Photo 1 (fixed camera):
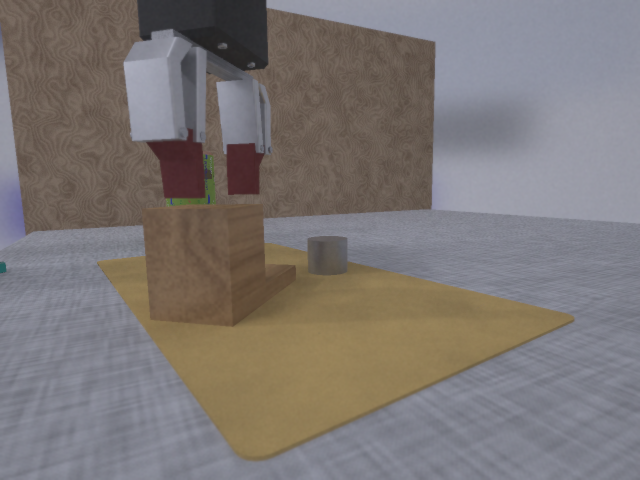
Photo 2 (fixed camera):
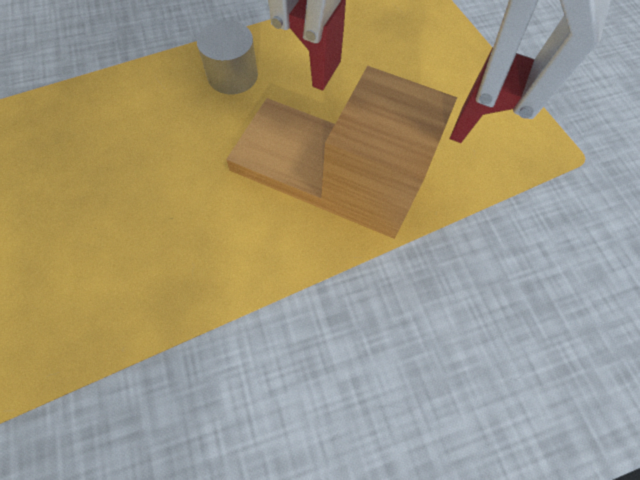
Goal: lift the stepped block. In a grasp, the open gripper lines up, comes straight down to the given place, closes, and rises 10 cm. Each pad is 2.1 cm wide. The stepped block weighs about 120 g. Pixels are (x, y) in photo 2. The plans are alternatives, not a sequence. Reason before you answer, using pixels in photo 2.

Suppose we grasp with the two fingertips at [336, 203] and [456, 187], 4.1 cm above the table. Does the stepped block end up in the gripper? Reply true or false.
Way in: clear.
The fingers overlap it by 2.2 cm from their tips.
They meet a corner or a slope.
That's too steep for friction to hold.
Answer: false

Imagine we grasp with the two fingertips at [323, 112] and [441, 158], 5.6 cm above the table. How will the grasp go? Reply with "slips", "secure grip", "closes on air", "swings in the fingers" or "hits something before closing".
Way in: clear.
The fingers overlap it by 0.8 cm from their tips.
Width at the pads: 4.6 cm
Once gripped, the pads press on it head-on.
Weight: about 120 g
Center of mass: [362, 157], 1.2 cm horizontally from the middle of where it's gripped
The pads can hold that.
Answer: secure grip

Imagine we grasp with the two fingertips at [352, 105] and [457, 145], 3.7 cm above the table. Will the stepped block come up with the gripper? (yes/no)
Way in: clear.
The fingers overlap it by 2.6 cm from their tips.
Width at the pads: 4.7 cm
Once gripped, the pads press on it head-on.
Weight: about 120 g
Center of mass: [362, 157], 2.5 cm horizontally from the middle of where it's gripped
The pads can hold that.
Answer: yes

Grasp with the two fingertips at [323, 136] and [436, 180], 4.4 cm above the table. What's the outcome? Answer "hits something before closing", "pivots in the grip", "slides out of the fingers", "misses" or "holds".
Way in: clear.
The fingers overlap it by 2.0 cm from their tips.
Width at the pads: 4.6 cm
Once gripped, the pads press on it head-on.
Weight: about 120 g
Center of mass: [362, 157], 1.5 cm horizontally from the middle of where it's gripped
The pads can hold that.
Answer: holds

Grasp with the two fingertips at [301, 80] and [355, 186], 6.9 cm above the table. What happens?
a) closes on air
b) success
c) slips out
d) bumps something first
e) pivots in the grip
Way in: clear.
Between the pads: nothing. They close 0.6 cm short of it.
Answer: a
